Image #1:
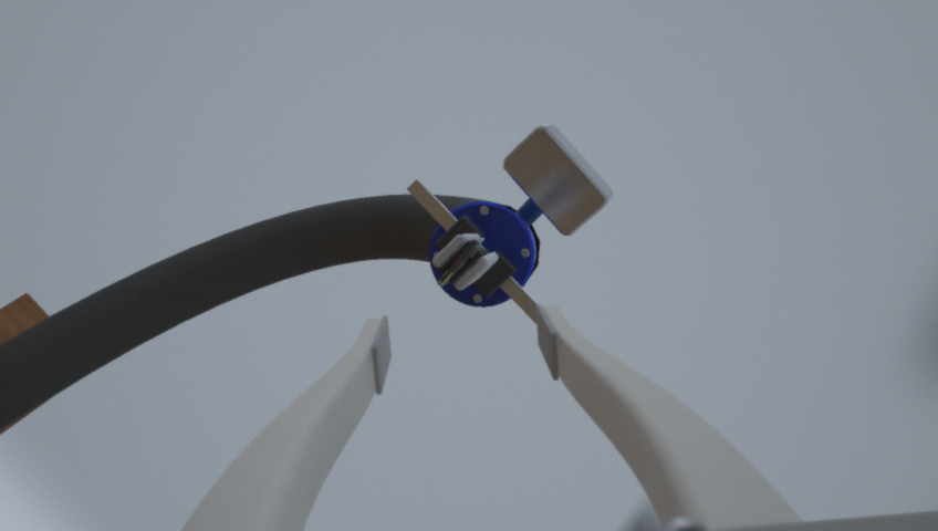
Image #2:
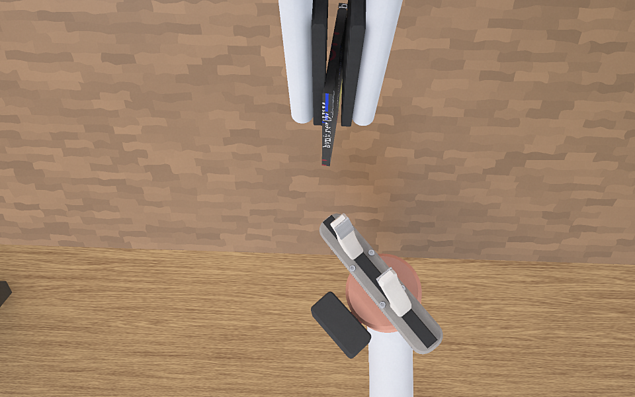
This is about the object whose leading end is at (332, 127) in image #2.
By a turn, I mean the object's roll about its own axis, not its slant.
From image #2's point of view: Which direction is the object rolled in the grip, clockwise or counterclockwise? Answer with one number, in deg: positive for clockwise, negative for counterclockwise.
6

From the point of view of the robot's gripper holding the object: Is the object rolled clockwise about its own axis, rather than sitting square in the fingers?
Yes

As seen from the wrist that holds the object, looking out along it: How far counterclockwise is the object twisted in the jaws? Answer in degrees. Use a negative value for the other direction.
-6
